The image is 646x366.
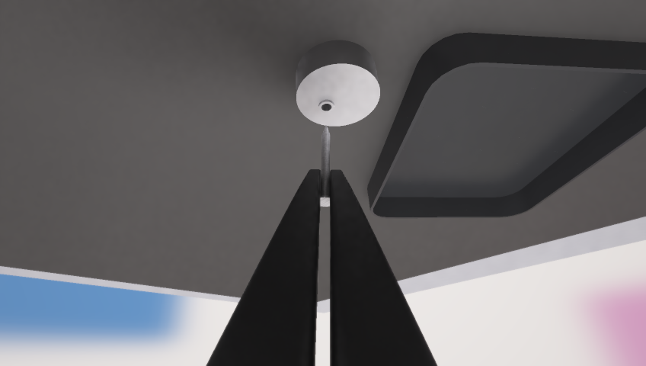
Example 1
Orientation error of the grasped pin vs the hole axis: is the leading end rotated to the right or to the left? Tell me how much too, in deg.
4 degrees right
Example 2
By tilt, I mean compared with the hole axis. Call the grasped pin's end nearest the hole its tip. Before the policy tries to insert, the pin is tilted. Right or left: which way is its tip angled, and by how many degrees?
Right, 4 degrees
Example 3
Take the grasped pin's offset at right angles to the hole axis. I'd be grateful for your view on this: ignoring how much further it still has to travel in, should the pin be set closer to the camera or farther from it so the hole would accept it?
closer
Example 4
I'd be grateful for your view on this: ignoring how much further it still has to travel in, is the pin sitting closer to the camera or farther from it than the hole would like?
farther
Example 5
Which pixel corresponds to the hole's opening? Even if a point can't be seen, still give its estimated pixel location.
(326, 107)
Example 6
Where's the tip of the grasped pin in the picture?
(326, 125)
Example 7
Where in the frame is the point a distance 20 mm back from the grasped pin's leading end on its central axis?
(325, 153)
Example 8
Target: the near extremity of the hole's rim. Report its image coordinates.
(326, 103)
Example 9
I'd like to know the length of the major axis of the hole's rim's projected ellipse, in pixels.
10
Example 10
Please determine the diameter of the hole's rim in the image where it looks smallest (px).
7
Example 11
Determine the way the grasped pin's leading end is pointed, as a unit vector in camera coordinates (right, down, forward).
[0.02, -0.86, 0.51]
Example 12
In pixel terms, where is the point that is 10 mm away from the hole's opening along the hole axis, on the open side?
(327, 120)
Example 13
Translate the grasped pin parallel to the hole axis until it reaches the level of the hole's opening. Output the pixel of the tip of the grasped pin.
(325, 110)
